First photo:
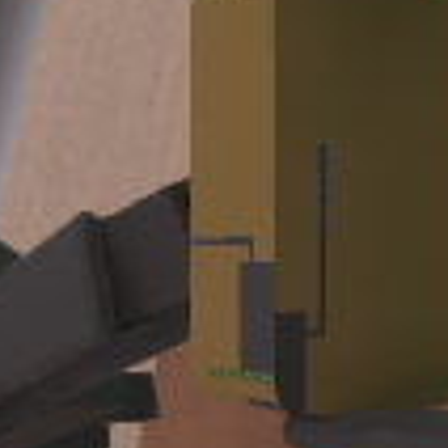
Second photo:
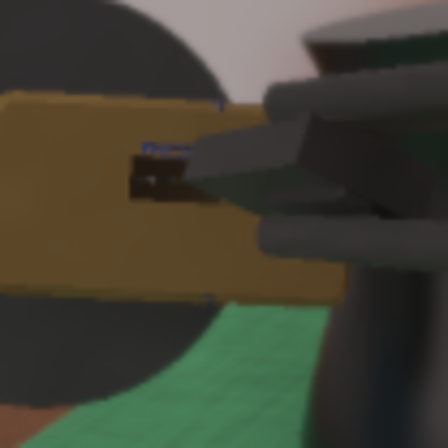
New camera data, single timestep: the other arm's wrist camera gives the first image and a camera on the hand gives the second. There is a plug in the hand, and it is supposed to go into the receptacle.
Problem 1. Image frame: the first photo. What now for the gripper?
Tilt the plug's rear end 15° up in the image and 5° away from the camera, pivoting on its tip. Twist it 19° counterclockwise, as seen from its rear end. Move the plug 3 mm up in the image. Then guide it straight in.

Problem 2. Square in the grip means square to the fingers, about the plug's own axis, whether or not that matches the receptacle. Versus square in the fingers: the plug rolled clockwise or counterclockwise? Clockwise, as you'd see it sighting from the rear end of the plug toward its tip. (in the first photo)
clockwise
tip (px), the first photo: (202, 231)
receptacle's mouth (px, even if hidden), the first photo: (258, 206)
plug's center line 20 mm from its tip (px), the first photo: (113, 273)
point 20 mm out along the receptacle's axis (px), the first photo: (163, 210)
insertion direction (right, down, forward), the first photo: [0.40, 0.00, -0.92]
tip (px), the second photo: (238, 183)
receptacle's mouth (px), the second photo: (186, 180)
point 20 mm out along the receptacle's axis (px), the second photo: (237, 178)
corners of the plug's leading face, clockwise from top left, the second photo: (195, 137), (294, 185), (280, 227), (180, 180)
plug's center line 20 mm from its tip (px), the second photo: (359, 168)
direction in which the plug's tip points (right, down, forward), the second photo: [-0.31, 0.05, 0.95]
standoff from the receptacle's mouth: 11 mm
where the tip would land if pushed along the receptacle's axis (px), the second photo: (209, 183)
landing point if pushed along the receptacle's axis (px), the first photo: (260, 230)

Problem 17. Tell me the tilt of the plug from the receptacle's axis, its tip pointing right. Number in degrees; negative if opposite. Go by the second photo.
-16
